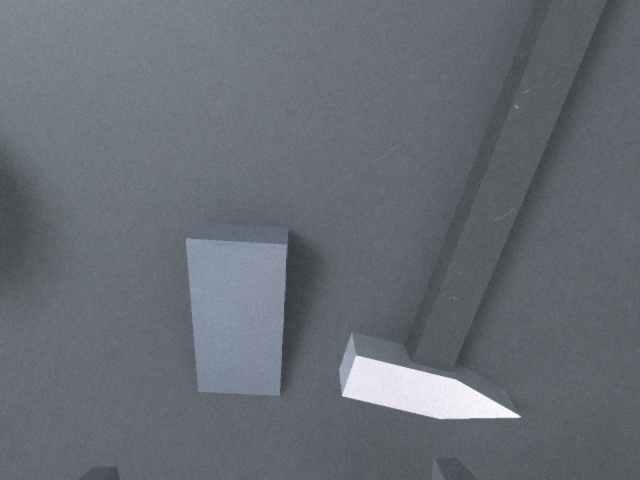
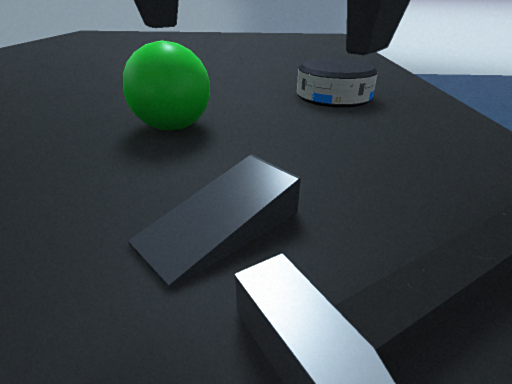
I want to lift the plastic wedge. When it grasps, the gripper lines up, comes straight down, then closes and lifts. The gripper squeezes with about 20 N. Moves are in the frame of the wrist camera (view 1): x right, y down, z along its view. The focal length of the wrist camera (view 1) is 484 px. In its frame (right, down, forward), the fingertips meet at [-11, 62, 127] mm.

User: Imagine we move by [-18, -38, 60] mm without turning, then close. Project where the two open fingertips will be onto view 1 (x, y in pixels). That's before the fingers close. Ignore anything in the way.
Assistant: [137, 305] and [350, 301]

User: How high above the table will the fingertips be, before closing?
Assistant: 23 mm

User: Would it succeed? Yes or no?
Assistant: No
